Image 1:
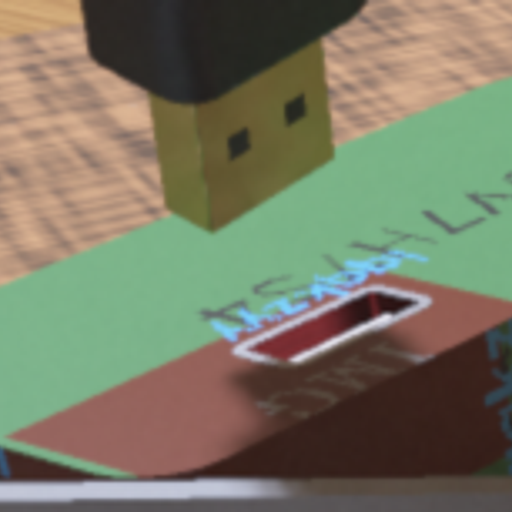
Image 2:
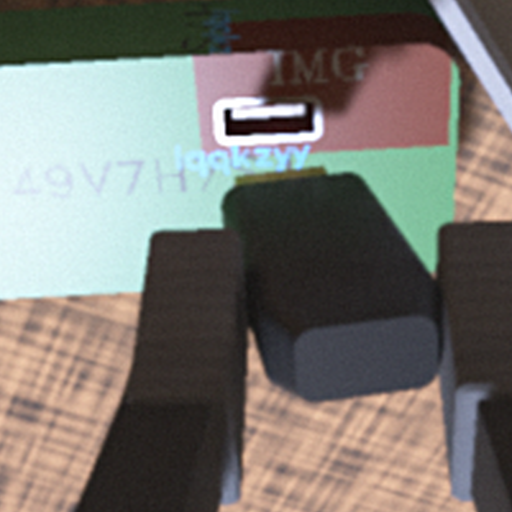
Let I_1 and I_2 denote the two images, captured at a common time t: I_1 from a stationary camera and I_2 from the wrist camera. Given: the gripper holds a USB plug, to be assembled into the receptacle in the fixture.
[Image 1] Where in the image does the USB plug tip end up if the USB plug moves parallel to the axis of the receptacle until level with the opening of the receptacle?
(279, 321)
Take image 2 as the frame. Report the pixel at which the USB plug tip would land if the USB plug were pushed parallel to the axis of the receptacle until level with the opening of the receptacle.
(278, 146)
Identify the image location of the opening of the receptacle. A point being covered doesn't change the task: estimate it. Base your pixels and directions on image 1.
(333, 326)
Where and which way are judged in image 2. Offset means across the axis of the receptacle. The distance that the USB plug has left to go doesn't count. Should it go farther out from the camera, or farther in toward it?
Farther in toward the camera, 4.2 mm.
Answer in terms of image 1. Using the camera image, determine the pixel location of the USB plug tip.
(251, 185)
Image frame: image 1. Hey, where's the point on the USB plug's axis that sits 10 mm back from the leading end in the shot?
(235, 57)
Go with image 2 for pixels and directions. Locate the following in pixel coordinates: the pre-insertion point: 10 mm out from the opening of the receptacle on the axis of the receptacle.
(269, 160)
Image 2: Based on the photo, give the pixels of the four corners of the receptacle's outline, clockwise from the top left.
(220, 106), (314, 101), (315, 133), (223, 138)
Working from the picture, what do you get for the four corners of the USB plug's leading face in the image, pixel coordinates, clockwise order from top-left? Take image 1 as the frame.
(163, 211), (289, 134), (337, 160), (212, 237)
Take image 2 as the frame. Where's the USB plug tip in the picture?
(280, 186)
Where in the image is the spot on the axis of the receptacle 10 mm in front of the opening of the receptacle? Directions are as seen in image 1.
(307, 187)
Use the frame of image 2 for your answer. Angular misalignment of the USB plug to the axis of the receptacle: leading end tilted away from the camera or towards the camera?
away
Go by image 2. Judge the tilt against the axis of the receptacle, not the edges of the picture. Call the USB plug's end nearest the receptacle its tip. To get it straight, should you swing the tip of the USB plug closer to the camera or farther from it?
closer
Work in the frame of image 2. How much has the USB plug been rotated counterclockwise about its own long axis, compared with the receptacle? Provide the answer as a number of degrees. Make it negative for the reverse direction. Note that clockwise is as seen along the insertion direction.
0.0
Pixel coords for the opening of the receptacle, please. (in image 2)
(268, 120)
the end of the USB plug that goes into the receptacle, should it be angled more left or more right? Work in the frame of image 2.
right
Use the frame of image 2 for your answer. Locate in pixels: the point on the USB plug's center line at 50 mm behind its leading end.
(361, 348)
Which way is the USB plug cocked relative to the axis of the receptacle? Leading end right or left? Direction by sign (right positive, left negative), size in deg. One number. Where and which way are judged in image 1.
-3.5
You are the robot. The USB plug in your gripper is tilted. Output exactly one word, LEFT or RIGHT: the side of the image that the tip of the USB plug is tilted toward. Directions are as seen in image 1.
LEFT
